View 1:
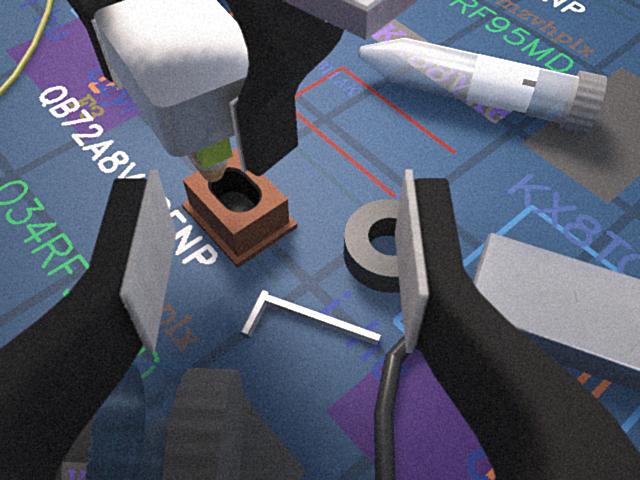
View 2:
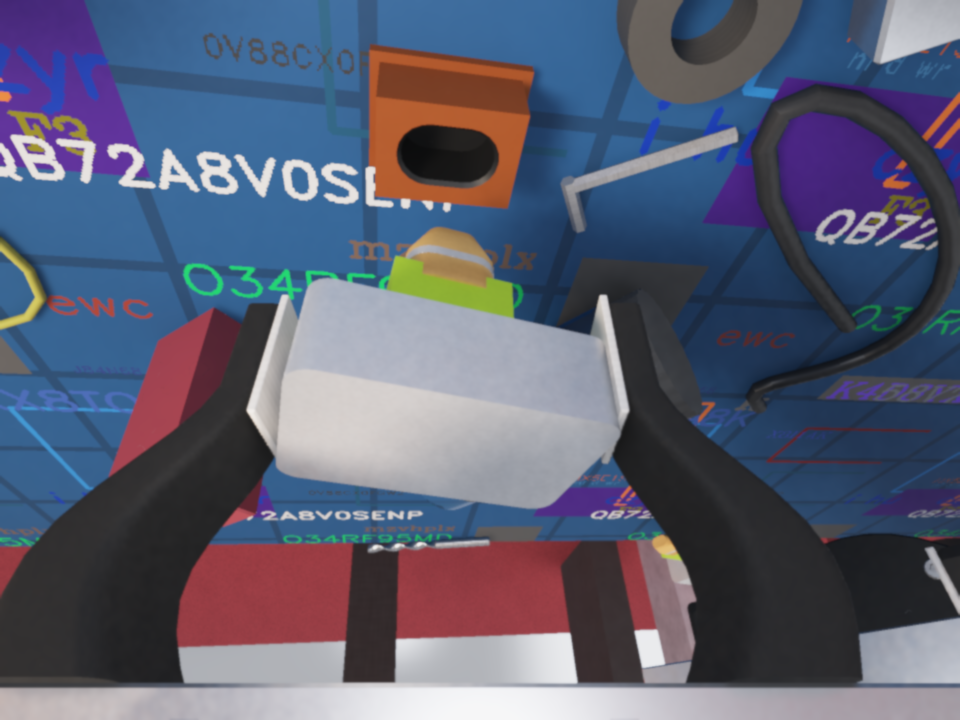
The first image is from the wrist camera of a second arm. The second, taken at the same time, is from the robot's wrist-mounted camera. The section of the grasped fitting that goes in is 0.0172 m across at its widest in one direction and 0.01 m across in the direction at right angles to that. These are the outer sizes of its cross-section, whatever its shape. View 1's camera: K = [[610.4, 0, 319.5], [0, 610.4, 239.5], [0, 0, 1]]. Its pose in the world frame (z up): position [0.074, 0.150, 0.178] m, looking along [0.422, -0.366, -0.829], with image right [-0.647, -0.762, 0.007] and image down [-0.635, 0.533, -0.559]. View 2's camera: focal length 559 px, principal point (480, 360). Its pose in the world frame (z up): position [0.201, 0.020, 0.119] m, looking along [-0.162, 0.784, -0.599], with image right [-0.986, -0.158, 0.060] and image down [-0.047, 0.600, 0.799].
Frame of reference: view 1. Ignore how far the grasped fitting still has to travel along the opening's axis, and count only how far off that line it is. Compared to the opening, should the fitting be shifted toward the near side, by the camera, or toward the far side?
Toward the far side, 4.5 mm.
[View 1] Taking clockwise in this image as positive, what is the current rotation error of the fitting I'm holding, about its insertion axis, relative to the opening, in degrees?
+9°
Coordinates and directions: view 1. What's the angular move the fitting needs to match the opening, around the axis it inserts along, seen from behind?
9 degrees counterclockwise
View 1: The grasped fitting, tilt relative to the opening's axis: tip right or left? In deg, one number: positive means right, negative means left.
1
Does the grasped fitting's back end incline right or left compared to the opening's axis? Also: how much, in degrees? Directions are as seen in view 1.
1° left
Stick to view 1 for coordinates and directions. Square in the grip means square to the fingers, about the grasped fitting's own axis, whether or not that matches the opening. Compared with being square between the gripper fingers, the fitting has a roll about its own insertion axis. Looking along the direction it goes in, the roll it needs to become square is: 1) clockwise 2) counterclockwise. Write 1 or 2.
2
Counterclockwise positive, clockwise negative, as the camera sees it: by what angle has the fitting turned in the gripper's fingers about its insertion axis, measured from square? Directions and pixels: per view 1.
-18°
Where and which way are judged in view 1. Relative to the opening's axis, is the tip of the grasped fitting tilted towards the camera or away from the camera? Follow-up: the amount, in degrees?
4° towards
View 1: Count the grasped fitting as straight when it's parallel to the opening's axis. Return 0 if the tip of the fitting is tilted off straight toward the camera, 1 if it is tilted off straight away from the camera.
0
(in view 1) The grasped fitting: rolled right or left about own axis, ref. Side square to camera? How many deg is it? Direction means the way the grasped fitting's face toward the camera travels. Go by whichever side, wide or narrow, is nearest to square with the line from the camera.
16° right
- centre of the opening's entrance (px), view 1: (234, 189)
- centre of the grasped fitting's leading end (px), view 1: (210, 170)
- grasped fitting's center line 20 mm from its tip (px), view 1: (198, 121)
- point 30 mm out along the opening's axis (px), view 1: (223, 126)
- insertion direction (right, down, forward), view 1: [-0.01, 0.56, 0.83]
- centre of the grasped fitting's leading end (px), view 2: (451, 241)
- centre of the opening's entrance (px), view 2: (448, 158)
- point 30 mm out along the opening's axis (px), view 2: (452, 258)
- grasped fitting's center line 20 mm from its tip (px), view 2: (447, 315)
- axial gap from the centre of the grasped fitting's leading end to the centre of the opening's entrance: 16.7 mm
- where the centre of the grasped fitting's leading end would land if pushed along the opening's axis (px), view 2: (448, 190)
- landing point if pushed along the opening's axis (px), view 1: (217, 202)
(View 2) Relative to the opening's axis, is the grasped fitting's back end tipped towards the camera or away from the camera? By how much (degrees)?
1° towards
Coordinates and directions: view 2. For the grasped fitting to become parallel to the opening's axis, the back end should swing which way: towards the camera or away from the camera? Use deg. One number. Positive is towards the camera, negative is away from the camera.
-1
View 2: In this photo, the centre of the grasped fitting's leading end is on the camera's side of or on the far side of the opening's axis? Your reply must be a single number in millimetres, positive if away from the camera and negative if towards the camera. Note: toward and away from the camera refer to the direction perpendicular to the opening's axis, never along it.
7.9
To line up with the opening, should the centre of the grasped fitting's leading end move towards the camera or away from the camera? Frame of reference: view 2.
towards
